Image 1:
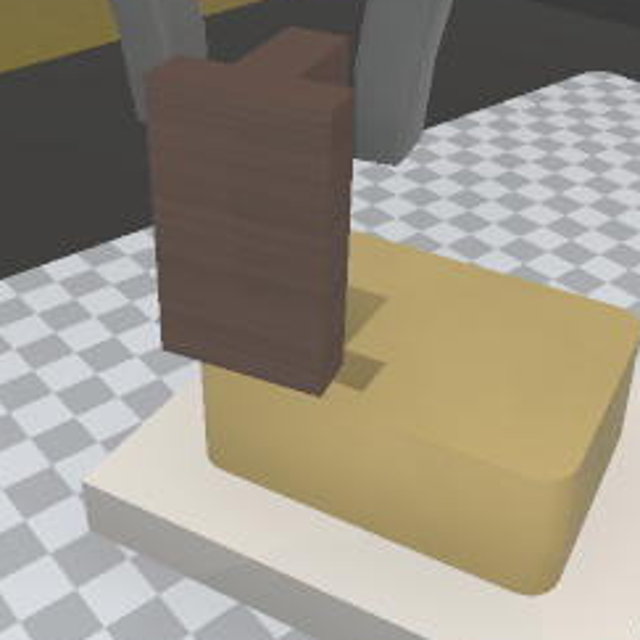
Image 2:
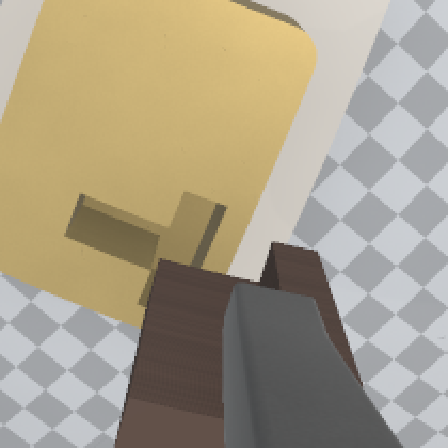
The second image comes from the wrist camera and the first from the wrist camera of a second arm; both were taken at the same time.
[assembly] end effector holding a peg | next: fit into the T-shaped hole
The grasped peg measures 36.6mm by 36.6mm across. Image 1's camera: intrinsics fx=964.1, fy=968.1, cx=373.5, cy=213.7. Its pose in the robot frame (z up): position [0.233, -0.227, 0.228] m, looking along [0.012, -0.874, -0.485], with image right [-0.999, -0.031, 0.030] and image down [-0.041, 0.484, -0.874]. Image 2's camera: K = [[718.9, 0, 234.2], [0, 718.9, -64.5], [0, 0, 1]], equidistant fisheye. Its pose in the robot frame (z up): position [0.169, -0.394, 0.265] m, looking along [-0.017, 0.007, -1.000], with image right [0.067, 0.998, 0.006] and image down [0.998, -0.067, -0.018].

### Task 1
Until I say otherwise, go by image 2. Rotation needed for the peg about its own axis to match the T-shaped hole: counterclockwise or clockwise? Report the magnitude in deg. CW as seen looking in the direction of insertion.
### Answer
Clockwise, 6 deg

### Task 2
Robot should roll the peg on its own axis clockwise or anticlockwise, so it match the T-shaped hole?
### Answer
clockwise

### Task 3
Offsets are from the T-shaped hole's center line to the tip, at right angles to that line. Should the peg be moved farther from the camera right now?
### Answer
No

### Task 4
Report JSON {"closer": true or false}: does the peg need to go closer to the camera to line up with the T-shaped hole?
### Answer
{"closer": true}

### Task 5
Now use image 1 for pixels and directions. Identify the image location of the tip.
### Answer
[278, 325]

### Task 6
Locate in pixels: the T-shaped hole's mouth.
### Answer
[331, 326]

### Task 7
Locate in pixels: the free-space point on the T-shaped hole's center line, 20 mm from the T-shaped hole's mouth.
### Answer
[332, 257]

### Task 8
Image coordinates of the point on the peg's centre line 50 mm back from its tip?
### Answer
[279, 116]

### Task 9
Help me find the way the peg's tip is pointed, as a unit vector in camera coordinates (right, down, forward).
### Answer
[-0.06, 0.87, 0.49]

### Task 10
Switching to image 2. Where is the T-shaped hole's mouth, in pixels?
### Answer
[136, 240]

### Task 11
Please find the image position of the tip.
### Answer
[225, 299]

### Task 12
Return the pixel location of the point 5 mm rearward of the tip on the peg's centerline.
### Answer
[225, 308]

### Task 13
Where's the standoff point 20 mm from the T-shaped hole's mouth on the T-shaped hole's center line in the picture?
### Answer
[126, 272]

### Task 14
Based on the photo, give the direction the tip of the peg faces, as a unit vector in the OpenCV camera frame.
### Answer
[-0.01, 0.04, 1.00]

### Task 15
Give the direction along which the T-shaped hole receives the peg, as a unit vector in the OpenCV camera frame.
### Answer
[-0.01, 0.02, 1.00]

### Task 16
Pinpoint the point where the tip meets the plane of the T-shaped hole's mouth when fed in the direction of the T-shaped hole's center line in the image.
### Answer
[225, 271]

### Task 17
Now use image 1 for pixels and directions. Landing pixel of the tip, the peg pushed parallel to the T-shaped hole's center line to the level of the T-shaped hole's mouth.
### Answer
[279, 382]

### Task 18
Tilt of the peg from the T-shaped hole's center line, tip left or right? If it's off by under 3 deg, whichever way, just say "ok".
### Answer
ok

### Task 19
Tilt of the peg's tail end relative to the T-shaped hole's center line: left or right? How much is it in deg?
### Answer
Right, 1 deg
